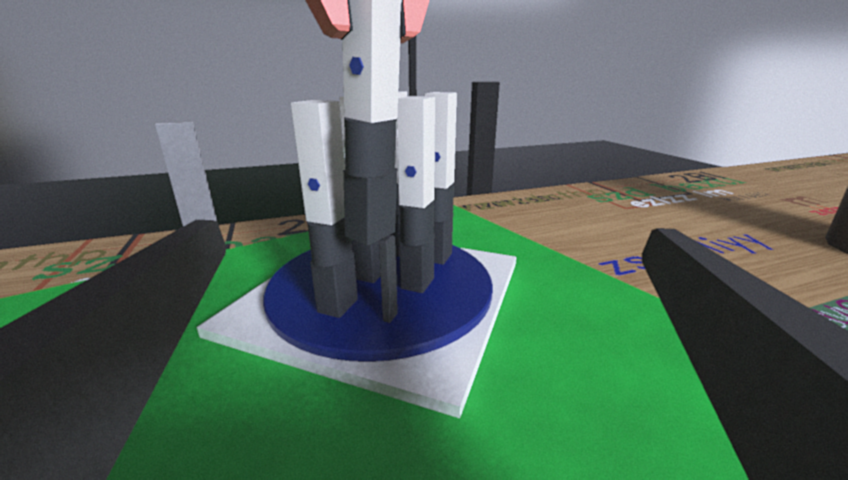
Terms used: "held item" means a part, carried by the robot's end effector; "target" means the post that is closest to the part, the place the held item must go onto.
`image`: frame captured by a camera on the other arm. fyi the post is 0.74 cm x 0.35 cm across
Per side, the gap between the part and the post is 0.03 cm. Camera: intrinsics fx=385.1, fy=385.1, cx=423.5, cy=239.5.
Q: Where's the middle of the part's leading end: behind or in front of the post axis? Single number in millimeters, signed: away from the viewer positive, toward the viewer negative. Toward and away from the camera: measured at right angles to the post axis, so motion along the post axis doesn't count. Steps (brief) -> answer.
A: Lower end at (370, 234), post at (386, 237)
Gap along the axis ≈ 2.9 mm
Pushed straight on, it lands at (370, 241)
Its miss has a component of 2.5 px toward the viewer
Scale that way ≈ 1.08 px/mm
Offset = 2.5 / 1.08 = 2.3 mm
=> -2.3

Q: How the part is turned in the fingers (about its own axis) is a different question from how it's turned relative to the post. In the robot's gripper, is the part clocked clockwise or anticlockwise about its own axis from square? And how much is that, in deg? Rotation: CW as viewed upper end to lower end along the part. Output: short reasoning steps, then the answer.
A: Across its lower end, its midline runs from (358, 229) to (382, 239)
Square in the fingers, that would run from (364, 227) to (377, 240)
So it's rolled about 24° anticlockwise
=> anticlockwise, 24°

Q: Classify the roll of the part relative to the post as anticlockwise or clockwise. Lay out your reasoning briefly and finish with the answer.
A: Across its lower end, its midline runs from (358, 229) to (382, 239)
Matched to the post, that would run from (356, 230) to (384, 237)
So it's rolled about 13° clockwise
=> clockwise

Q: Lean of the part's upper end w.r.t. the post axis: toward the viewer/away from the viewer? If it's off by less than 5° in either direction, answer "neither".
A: neither

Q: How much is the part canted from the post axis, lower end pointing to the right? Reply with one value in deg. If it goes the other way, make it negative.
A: -4

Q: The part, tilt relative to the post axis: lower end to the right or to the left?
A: left
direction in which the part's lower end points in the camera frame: [-0.07, 0.89, 0.45]
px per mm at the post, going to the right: 2.6
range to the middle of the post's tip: 14.7 cm
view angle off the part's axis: 64°
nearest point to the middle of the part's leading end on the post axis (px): (386, 231)
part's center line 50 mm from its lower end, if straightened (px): (361, 89)
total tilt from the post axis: 5°
